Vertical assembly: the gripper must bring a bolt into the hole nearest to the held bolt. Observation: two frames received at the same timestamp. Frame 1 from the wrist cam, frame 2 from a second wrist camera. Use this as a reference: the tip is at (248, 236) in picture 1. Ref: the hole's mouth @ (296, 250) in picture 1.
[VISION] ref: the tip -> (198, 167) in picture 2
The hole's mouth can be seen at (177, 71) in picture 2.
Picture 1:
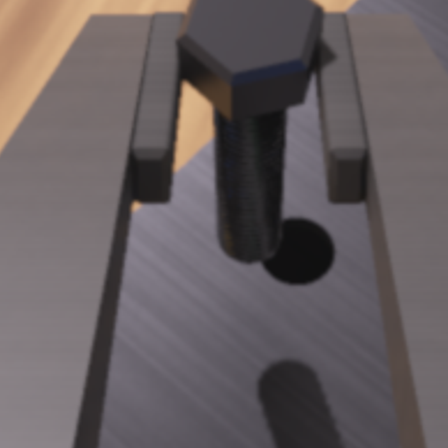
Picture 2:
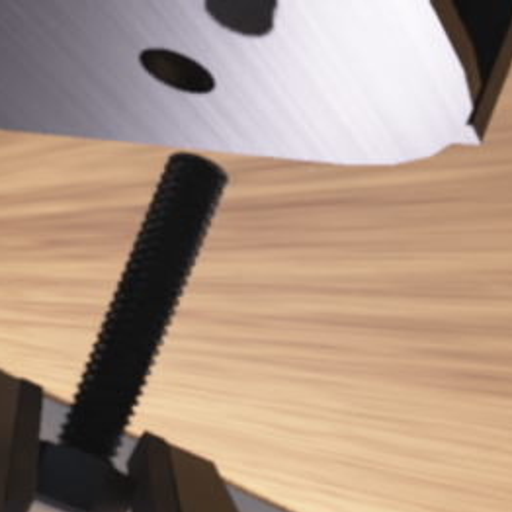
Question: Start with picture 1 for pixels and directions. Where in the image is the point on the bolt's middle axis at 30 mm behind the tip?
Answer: (250, 44)
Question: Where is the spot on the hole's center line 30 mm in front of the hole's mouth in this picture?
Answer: (308, 66)
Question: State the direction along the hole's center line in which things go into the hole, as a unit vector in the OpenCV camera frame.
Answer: [0.00, 0.59, 0.81]
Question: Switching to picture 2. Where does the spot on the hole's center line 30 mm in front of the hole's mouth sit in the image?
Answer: (53, 374)
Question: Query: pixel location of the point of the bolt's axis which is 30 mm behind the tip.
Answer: (73, 479)
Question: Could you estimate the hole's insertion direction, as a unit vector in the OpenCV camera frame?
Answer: [0.37, -0.93, 0.06]
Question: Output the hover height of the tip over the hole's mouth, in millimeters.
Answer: 8.3 mm
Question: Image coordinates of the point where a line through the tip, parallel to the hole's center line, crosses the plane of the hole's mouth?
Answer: (232, 83)
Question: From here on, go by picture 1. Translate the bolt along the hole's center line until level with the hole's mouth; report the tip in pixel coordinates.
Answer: (249, 278)
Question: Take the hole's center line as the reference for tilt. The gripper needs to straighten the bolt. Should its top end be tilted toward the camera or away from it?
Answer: away
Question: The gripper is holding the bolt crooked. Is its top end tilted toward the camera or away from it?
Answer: toward
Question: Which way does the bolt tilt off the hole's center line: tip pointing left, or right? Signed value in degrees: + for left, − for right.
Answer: 0
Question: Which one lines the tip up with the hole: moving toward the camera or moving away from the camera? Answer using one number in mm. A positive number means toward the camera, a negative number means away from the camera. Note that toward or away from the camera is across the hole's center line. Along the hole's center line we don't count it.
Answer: -3.1
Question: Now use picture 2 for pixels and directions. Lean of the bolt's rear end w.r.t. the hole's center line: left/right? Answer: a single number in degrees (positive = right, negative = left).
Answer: 0
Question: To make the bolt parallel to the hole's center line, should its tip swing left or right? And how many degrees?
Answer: 0°
